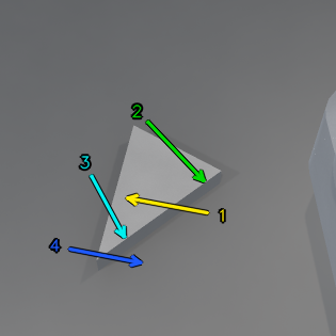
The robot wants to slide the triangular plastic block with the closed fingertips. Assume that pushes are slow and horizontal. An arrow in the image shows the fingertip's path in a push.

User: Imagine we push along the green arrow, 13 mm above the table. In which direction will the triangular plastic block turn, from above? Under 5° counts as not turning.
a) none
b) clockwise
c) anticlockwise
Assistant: b
